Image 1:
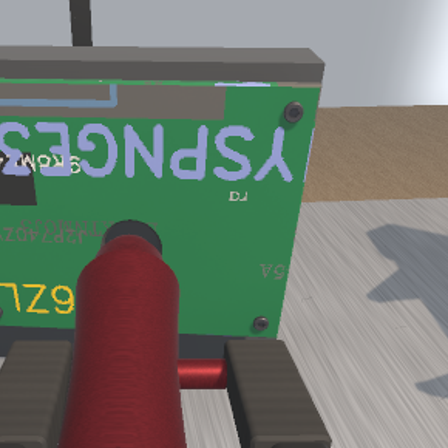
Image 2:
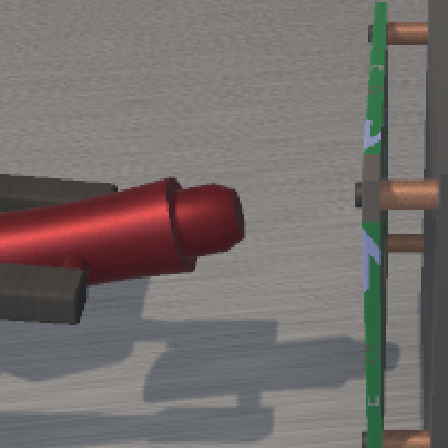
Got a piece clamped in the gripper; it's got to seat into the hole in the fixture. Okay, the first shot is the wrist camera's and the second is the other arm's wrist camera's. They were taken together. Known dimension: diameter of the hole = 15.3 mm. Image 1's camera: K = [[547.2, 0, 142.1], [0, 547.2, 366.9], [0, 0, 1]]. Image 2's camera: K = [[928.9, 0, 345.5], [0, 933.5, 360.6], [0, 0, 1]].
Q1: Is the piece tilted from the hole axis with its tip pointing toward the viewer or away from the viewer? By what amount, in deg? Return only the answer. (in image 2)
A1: toward, 0.9°

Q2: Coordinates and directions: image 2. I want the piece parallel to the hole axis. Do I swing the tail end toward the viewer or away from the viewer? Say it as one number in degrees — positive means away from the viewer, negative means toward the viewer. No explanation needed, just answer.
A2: -0.9

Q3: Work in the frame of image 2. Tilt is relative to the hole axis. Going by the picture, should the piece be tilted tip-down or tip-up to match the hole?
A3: tip-down

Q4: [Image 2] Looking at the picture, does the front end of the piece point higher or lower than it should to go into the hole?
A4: higher

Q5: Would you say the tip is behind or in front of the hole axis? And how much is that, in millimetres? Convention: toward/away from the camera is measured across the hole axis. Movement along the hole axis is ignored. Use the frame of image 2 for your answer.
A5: in front, 8.4 mm

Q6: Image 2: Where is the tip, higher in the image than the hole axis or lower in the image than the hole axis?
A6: higher

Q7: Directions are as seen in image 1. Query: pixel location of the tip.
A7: x=129, y=255

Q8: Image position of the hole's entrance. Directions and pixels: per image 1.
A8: x=131, y=249

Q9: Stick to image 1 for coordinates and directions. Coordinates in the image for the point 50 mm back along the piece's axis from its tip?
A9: x=122, y=447

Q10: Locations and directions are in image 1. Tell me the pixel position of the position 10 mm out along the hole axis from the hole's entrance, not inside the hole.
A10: x=127, y=266

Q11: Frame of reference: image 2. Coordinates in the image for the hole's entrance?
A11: x=371, y=255

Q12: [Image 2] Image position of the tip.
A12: x=239, y=213

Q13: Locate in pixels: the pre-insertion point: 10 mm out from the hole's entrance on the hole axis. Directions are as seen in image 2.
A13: x=327, y=255

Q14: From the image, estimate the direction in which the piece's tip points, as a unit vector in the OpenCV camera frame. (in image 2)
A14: [0.98, -0.17, -0.10]

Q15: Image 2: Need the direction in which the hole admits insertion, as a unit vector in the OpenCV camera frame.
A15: [1.00, 0.01, -0.06]

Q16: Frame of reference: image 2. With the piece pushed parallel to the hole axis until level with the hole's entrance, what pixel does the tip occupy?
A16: x=370, y=213

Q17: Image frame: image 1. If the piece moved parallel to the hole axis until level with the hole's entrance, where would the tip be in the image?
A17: x=140, y=206

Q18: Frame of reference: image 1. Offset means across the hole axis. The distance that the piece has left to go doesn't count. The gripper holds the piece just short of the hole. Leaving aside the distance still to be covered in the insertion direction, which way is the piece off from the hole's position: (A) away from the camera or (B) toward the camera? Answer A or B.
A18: B

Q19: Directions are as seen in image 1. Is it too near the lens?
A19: Yes
